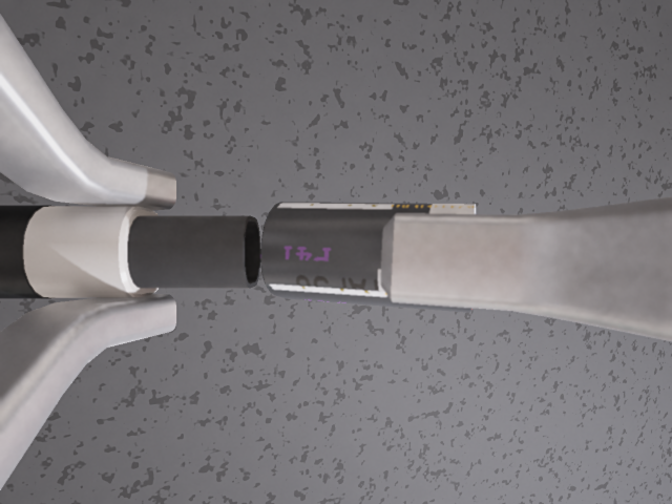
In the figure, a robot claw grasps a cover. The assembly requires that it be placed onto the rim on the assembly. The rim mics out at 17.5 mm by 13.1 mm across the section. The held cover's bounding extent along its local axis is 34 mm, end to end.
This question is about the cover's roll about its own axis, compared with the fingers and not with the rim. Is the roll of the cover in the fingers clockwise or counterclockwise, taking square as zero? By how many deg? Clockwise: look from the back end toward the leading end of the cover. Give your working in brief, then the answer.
Across its leading end, its midline runs from [280, 297] to [290, 208]
Square in the fingers, that would run from [282, 297] to [287, 206]
So it's rolled about 9° clockwise
So: Clockwise, 9°
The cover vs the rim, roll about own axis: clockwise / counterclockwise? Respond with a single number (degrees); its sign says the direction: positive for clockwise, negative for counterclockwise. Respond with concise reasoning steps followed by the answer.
Across its leading end, its midline runs from [280, 297] to [290, 208]
Matched to the rim, that would run from [283, 297] to [287, 206]
So it's rolled about 11° clockwise
So: 11
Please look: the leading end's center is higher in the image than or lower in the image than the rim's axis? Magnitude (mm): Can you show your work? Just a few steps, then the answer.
Leading end at [285, 251], rim at [252, 251]
Gap along the axis ≈ 5.8 mm
Pushed straight on, it lands at [254, 251]
Its miss has a component of 0.1 px up in the image
Scale that way ≈ 5.33 px/mm
Offset = 0.1 / 5.33 = 0.0 mm
So: 0.0 mm
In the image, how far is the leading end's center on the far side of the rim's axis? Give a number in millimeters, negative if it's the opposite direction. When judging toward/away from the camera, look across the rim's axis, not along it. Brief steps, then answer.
Leading end at [285, 251], rim at [252, 251]
Gap along the axis ≈ 5.8 mm
Pushed straight on, it lands at [254, 251]
Its miss has a component of 2.1 px away from the camera
Scale that way ≈ 0.97 px/mm
Offset = 2.1 / 0.97 = 2.2 mm
So: 2.2
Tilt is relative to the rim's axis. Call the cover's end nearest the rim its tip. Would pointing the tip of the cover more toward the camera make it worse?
No
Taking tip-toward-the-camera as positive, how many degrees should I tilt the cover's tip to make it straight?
17 degrees
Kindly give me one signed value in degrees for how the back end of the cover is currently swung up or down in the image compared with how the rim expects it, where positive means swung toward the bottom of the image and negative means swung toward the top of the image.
+2°
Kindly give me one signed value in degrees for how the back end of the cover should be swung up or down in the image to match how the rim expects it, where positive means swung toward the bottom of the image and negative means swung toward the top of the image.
-2°
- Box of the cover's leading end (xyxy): [259, 202, 305, 298]
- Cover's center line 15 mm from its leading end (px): [362, 255]
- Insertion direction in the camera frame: [-1.00, 0.00, 0.01]
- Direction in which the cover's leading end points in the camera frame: [-0.96, -0.04, 0.29]
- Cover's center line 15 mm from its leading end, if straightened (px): [364, 251]
